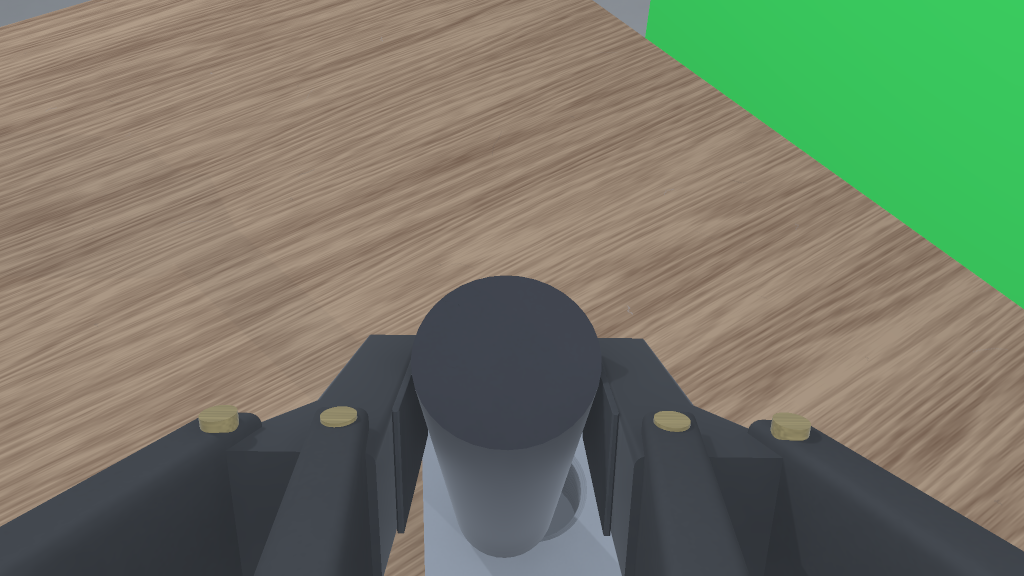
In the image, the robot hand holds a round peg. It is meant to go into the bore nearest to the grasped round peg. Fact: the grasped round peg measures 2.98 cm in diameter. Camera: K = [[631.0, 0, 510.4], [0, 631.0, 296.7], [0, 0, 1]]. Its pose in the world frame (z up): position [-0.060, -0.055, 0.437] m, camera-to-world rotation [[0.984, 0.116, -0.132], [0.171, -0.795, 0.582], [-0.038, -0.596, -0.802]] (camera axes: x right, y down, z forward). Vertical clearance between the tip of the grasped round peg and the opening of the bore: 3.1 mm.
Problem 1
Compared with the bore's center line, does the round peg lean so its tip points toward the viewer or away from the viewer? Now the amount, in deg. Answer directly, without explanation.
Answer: 7° away
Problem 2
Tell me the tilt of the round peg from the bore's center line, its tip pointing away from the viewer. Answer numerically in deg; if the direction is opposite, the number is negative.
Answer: +7
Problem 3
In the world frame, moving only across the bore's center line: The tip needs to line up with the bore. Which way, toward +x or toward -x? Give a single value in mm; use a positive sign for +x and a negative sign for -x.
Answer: +7.7
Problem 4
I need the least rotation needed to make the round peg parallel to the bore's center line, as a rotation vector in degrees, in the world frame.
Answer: [-6, -4, 0]
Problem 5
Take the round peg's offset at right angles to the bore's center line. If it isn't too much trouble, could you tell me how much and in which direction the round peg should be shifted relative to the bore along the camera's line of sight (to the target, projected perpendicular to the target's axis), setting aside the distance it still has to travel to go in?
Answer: 6.3 mm away from the camera
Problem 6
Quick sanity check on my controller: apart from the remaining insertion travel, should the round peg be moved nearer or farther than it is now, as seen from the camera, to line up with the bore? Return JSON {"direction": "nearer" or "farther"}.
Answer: {"direction": "farther"}
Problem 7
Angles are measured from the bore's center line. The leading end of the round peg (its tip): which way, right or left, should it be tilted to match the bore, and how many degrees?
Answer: Right, 2°
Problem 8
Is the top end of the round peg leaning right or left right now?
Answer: Right
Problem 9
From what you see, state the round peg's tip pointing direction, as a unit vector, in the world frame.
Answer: [-0.07, 0.10, -0.99]
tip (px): (504, 505)
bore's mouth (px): (533, 486)
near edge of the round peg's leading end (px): (507, 557)
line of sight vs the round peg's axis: 12°
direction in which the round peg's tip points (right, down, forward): [-0.01, 0.50, 0.87]
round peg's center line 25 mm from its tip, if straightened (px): (500, 475)
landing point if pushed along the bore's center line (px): (504, 509)
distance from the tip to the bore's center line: 11.3 mm
